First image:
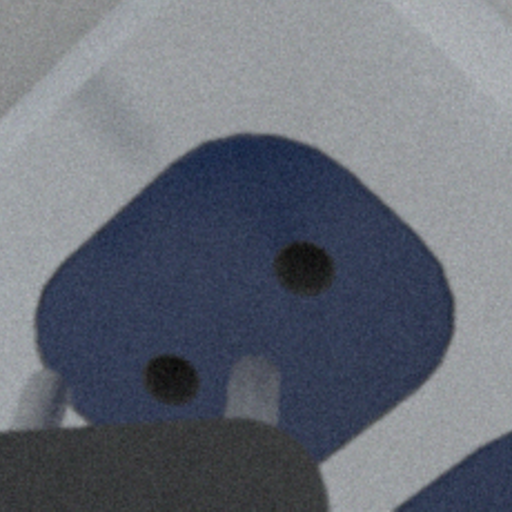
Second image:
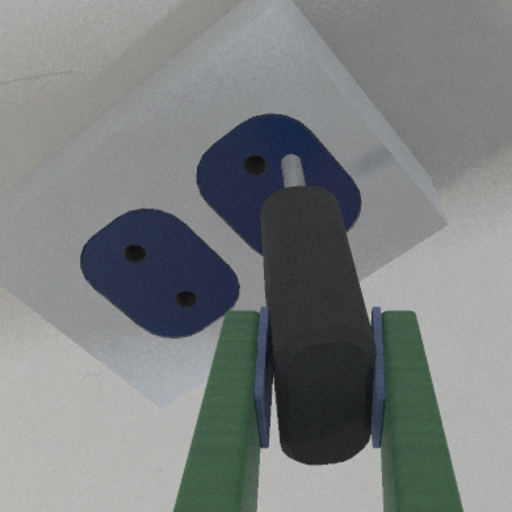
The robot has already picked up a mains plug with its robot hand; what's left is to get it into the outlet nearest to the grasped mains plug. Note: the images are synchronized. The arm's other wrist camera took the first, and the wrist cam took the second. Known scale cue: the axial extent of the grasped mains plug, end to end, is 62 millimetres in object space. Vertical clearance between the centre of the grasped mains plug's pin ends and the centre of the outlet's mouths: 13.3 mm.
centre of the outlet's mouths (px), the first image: (236, 325)
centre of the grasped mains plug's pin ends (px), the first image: (150, 381)
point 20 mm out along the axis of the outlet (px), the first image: (209, 453)
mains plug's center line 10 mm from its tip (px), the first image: (136, 442)
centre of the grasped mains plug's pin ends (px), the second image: (291, 198)
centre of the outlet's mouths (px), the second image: (280, 192)
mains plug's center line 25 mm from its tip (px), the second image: (303, 266)
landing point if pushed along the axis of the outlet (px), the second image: (290, 171)
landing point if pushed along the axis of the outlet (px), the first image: (172, 303)
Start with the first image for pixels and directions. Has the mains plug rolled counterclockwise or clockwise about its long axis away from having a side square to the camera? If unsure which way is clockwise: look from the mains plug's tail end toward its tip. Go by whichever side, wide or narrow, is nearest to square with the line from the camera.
counterclockwise
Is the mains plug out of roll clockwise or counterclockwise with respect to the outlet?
clockwise
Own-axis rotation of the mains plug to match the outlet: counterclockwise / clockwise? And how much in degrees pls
counterclockwise, 37 deg
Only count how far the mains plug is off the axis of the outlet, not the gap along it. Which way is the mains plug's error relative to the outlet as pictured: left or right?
Left
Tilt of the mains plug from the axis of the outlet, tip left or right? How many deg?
left, 2 deg
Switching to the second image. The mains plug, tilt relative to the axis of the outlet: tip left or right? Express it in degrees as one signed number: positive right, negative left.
-4
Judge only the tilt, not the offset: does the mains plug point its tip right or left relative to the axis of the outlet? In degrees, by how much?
left, 4 deg
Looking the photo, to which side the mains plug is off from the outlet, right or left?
Right
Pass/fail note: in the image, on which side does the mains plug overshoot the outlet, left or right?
Right
